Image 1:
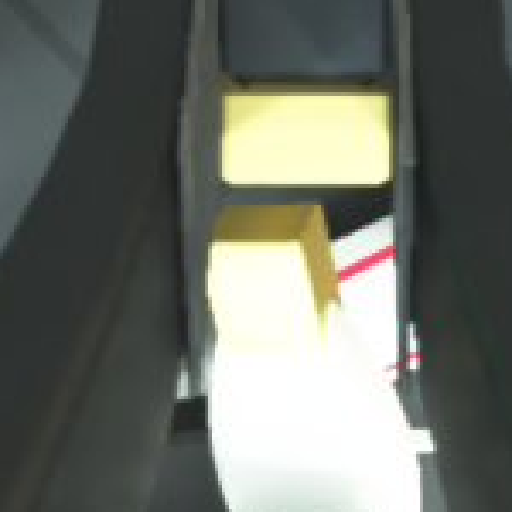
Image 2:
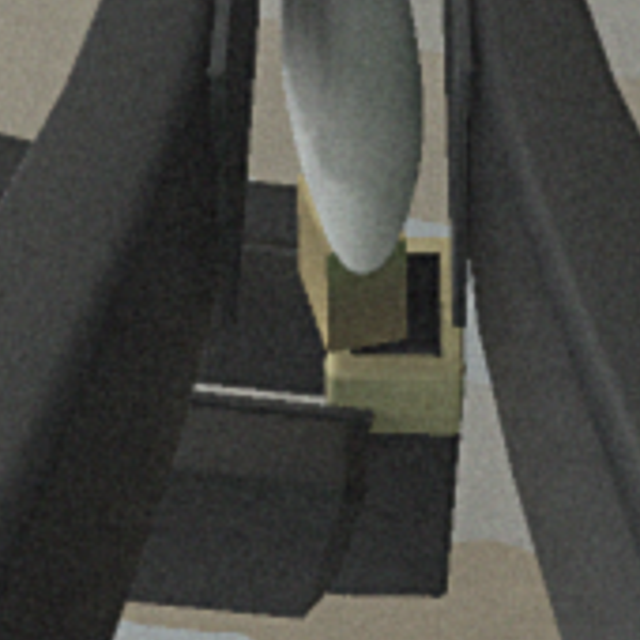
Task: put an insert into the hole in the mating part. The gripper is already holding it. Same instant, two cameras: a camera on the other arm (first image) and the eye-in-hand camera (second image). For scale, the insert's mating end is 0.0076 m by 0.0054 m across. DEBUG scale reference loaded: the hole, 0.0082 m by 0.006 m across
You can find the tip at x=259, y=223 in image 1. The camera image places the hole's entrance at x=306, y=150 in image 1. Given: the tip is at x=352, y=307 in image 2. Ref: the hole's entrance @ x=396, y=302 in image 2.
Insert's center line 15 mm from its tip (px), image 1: x=301, y=400
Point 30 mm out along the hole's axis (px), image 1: x=308, y=494
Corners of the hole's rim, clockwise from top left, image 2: x=353, y=252, x=438, y=254, x=440, y=355, x=352, y=353
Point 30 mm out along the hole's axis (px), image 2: x=410, y=17
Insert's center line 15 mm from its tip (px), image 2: x=350, y=135
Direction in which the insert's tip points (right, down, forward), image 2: [0.01, 0.86, 0.51]
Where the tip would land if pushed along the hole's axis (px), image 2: x=351, y=342
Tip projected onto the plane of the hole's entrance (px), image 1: x=259, y=172

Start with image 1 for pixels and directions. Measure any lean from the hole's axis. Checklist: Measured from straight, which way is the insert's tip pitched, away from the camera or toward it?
The tip is pitched 1.9° away from the camera.

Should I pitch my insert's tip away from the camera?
No.

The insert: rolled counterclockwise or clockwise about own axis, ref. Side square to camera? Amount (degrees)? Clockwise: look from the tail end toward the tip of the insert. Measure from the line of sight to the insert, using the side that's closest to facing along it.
24.8° counterclockwise

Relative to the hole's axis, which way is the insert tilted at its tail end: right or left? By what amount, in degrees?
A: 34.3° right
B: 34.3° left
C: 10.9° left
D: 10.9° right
D

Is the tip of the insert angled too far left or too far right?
Too far left

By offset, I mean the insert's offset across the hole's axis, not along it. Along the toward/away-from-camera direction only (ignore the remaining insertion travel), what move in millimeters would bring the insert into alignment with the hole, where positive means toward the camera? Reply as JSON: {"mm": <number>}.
{"mm": -3}

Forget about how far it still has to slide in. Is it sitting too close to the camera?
Yes

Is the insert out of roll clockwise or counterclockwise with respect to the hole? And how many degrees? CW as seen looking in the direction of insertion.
15.9° counterclockwise
